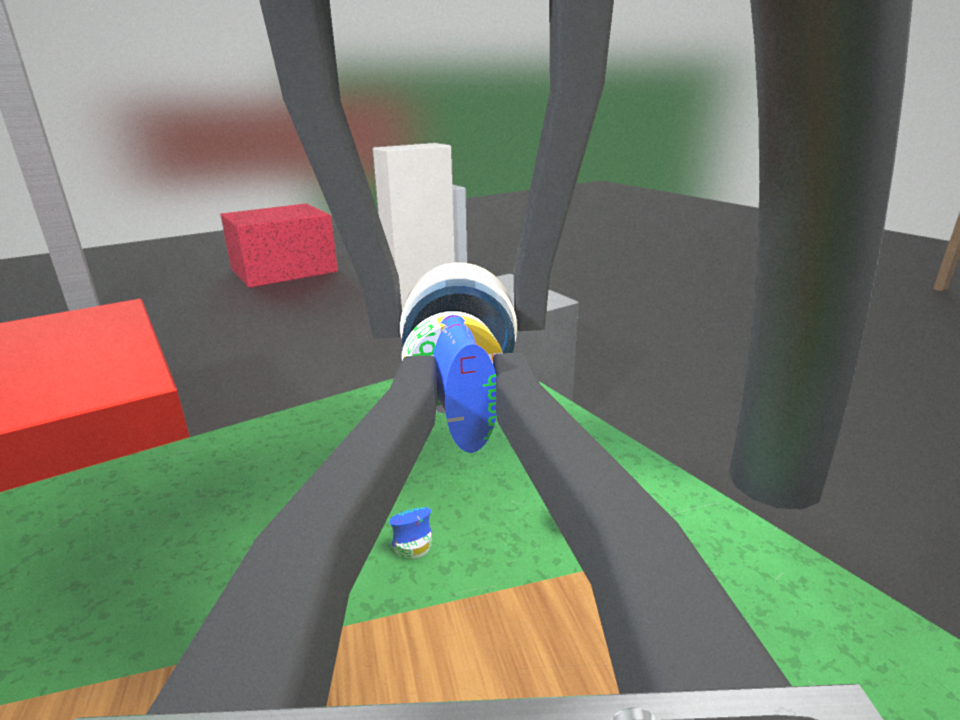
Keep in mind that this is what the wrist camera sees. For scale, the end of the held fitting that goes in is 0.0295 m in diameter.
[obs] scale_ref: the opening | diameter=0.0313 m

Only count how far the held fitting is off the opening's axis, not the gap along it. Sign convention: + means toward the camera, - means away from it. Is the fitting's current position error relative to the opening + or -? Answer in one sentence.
The error is -.
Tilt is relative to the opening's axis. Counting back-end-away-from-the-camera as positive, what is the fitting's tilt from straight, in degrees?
2.0 degrees
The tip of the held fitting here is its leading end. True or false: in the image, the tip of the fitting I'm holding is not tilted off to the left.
False
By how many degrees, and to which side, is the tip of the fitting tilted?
13.2° to the left
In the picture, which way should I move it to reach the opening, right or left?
right
